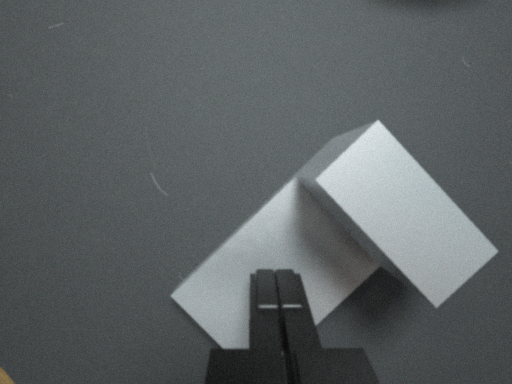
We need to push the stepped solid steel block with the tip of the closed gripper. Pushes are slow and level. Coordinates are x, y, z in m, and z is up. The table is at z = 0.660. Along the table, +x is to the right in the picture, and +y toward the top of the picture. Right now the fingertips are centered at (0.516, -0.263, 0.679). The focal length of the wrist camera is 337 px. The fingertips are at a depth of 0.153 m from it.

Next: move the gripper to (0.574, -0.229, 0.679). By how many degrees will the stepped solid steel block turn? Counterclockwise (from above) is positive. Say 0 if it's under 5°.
21

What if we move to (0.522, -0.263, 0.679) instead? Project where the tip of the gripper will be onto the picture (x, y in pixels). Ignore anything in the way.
(286, 288)

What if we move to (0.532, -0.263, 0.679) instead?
(308, 288)
